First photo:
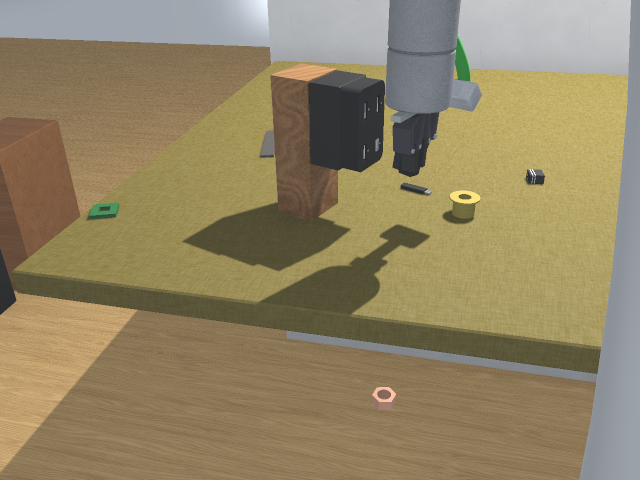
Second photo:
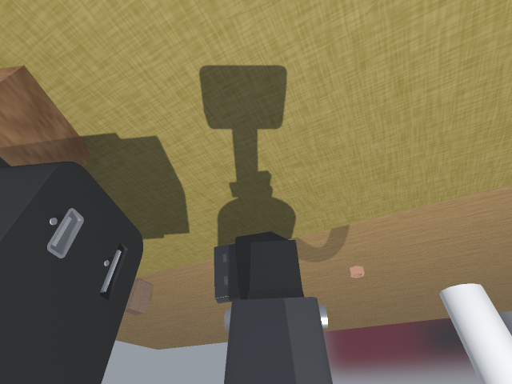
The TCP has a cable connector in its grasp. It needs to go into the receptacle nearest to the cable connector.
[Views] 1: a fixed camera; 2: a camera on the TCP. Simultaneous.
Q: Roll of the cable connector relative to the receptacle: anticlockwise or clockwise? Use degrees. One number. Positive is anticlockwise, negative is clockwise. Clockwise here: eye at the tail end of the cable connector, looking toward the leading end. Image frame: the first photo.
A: -1

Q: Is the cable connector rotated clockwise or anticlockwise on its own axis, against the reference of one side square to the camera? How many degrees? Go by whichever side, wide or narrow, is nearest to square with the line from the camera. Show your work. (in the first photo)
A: Across its leading end, its midline runs from (393, 166) to (396, 149)
Square to the camera, that would run from (391, 167) to (398, 149)
So it's rolled about 27° anticlockwise
=> Anticlockwise, 27 degrees

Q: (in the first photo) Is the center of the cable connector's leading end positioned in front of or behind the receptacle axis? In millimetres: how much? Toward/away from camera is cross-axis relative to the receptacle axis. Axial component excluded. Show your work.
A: The first photo: leading end at (394, 158), receptacle at (365, 152)
The second photo: leading end at (215, 273), receptacle at (114, 269)
Let g be the gap along the axis, d the offset away from the first photo's camera, and s the offset downward in the first photo
s ≈ -0.6 mm
In the first photo it looks 31.8 mm out along the axis: 0.89 g + 0.47 d = 31.8
In the second photo it looks 32.6 mm out along the axis: 0.83 g - 0.36 d + 0.43 s = 32.6
Solving: g = 37.8 mm, d = -4.0 mm
=> In front, 4.0 mm

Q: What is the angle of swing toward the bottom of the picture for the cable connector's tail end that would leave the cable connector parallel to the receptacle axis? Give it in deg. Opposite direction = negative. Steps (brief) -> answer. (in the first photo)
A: Leading end at (394, 158)
20 mm back along its center line: (411, 164)
If it were straight, that would be at (412, 162)
The difference has a component of 2.6 px toward the bottom of the picture
At about 0.98 px/mm, that's 2.6 / 0.98 = 2.7 mm
Its tail end leans asin(2.7 / 20) = 8° that way, so its leading end points toward the top of the picture
=> -8

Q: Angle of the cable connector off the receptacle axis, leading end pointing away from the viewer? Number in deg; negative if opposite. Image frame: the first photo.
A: -1

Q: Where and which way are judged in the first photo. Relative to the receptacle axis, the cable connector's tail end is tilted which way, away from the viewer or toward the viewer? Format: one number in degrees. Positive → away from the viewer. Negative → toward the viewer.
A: 1
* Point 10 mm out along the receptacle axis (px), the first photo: (373, 154)
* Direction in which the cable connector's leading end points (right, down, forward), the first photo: [-0.80, -0.39, 0.45]
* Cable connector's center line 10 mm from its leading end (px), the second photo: (242, 269)
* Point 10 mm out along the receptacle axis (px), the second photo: (140, 268)
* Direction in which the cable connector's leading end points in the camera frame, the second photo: [-0.99, 0.15, -0.03]
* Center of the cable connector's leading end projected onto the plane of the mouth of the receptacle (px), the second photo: (117, 278)
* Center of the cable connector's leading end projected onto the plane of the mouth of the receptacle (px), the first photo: (363, 151)
